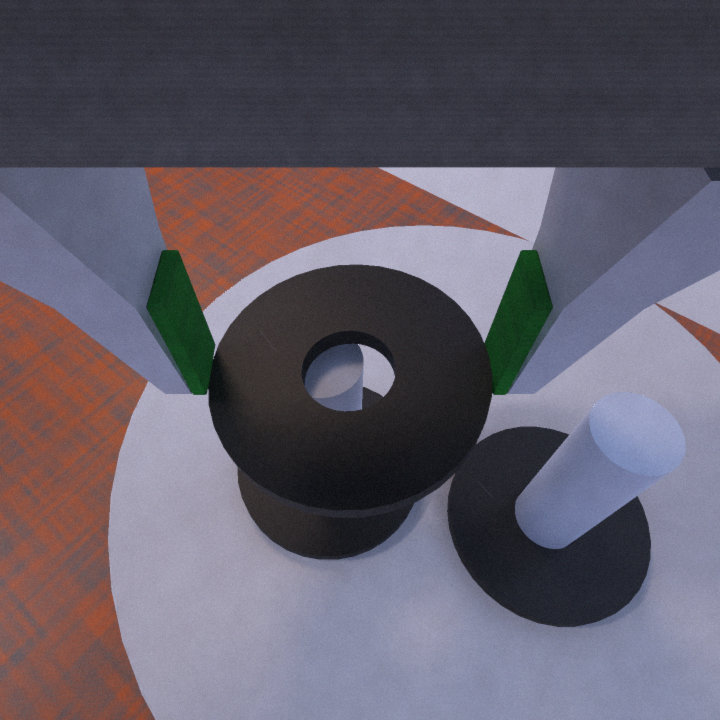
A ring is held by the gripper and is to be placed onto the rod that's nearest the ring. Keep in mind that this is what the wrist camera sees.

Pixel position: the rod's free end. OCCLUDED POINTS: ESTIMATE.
[321, 361]
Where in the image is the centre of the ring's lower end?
[349, 381]
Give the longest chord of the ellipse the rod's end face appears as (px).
84 px
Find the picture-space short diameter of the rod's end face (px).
70 px
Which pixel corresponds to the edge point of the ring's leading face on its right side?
[485, 371]
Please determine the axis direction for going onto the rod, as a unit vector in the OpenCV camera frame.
[0.00, 0.56, 0.83]
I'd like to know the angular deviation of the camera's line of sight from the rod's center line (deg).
34°
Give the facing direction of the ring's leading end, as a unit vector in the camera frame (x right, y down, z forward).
[0.06, 0.54, 0.84]
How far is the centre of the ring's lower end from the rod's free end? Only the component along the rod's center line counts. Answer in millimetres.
1.5 mm
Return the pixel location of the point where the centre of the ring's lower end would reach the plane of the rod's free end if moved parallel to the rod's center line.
[349, 385]
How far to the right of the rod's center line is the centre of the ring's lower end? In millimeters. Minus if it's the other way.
4.8
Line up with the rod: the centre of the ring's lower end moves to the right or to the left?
left
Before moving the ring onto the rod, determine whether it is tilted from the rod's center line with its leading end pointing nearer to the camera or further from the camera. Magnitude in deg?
further, 1°
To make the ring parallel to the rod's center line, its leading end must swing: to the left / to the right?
left
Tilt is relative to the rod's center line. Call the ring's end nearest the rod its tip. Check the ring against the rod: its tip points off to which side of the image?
Right
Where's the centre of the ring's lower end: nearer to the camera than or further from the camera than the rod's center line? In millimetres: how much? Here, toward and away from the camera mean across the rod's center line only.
nearer, 5.4 mm
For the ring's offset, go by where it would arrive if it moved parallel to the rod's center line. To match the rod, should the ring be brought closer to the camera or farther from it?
Farther
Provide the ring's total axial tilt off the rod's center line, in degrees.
3°
